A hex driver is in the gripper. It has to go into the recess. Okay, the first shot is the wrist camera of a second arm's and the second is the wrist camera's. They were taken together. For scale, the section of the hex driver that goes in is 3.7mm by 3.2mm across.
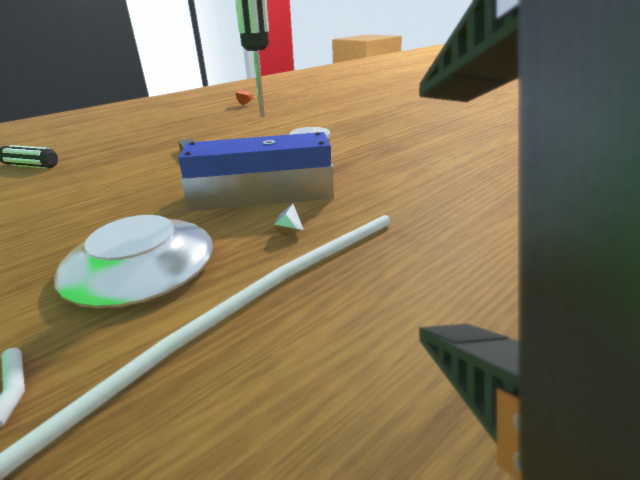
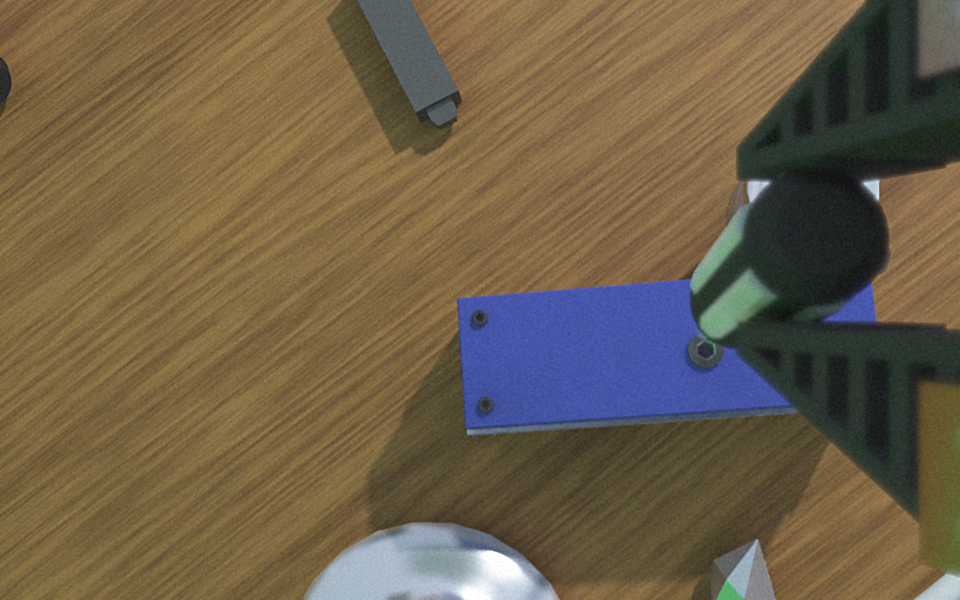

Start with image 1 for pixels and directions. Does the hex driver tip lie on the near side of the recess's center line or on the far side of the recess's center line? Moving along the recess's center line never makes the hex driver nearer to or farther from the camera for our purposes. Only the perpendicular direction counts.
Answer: far side
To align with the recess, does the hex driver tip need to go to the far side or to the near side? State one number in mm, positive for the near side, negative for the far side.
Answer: 2.7
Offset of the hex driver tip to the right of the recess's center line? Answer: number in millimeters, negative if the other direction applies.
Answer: -2.6
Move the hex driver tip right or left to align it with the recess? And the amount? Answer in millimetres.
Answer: 2.6 mm right
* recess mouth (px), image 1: (269, 141)
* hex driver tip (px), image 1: (262, 116)
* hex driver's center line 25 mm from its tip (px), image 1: (258, 76)
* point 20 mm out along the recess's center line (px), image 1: (265, 112)
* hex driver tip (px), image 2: (703, 331)
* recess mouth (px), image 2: (706, 349)
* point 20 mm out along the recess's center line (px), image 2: (719, 340)
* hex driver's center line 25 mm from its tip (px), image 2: (721, 316)
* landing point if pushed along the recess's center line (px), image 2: (693, 339)
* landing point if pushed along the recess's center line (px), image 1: (265, 141)
